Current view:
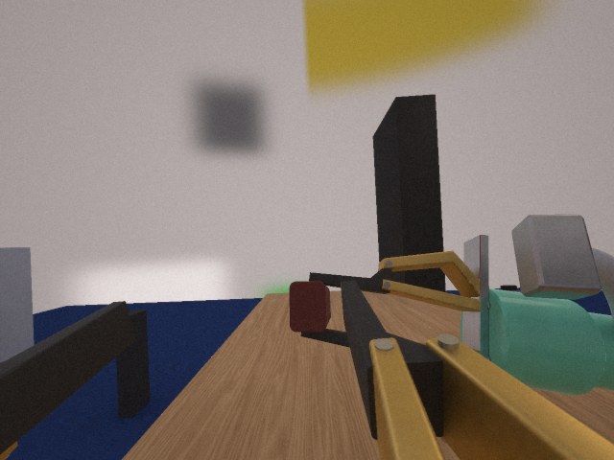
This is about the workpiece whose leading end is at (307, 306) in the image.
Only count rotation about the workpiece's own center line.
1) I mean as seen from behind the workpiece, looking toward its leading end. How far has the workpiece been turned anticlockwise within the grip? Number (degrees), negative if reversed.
-10

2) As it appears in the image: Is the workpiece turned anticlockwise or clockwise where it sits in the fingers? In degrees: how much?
Anticlockwise, 10°
